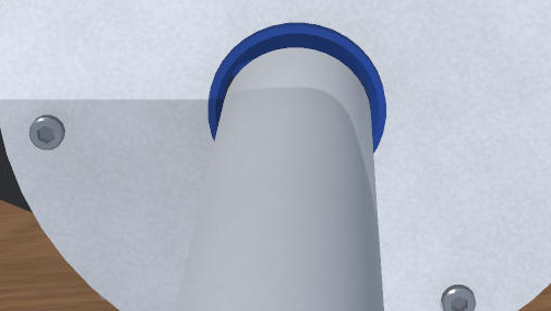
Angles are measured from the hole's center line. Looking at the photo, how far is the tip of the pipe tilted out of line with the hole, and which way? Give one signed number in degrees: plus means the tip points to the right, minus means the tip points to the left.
2°

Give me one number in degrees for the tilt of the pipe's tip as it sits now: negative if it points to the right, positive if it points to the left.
-2°

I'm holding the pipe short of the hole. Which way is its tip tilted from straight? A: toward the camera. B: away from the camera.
A

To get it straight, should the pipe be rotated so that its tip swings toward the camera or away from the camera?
Away from the camera

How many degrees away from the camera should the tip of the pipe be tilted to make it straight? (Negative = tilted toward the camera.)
4°
